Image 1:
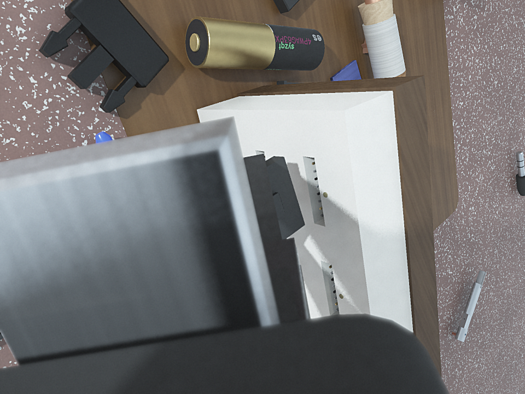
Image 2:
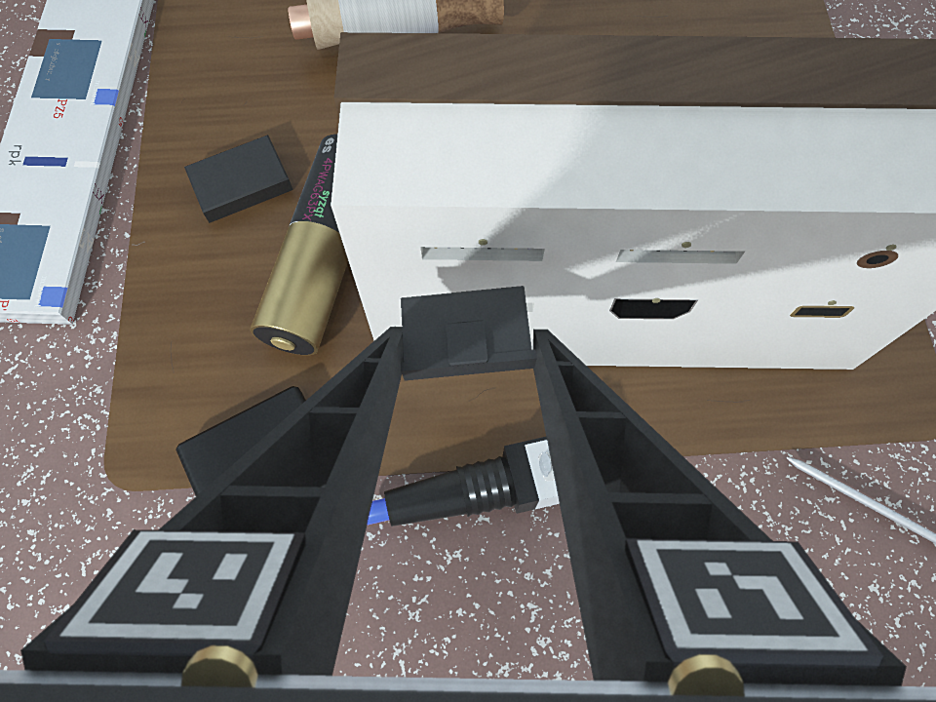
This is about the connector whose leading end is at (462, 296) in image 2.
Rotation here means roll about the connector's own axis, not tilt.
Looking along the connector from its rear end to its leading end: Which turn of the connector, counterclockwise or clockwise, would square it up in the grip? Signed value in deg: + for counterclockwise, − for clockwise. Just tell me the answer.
-3
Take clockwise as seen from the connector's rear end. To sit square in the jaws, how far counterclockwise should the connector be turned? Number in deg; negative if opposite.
-3
